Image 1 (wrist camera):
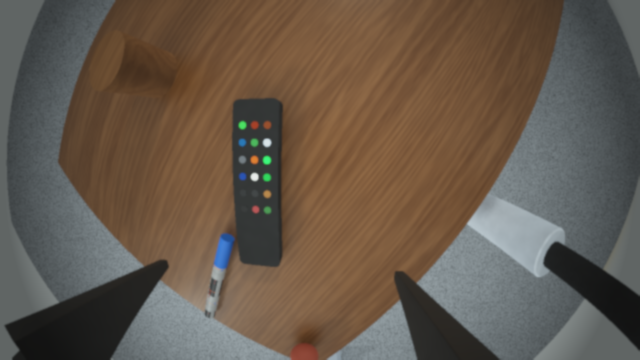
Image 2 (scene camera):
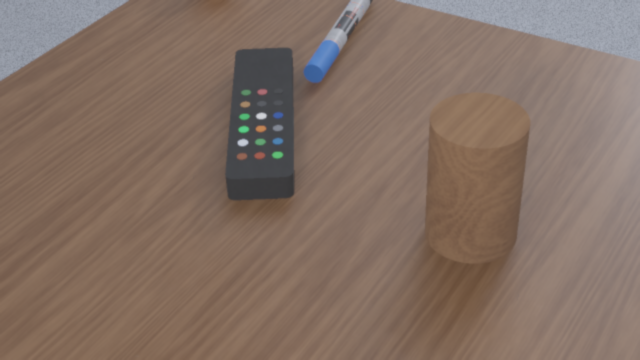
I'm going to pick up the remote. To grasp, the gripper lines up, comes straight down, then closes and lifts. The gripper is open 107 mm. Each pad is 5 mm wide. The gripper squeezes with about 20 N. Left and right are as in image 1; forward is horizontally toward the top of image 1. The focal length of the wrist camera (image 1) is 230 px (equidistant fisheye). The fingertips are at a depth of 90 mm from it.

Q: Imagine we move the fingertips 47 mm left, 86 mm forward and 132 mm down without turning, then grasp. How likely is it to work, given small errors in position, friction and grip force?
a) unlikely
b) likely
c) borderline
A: b

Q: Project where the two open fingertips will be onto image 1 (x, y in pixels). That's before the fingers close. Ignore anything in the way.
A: (201, 110) and (306, 103)

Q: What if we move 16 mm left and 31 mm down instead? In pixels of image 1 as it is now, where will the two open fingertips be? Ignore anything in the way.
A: (175, 235) and (350, 243)

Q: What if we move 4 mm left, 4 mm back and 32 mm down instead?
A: (193, 242) and (370, 248)

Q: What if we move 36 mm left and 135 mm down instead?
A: (216, 192) and (318, 193)

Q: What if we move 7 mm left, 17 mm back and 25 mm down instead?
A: (188, 265) and (366, 275)
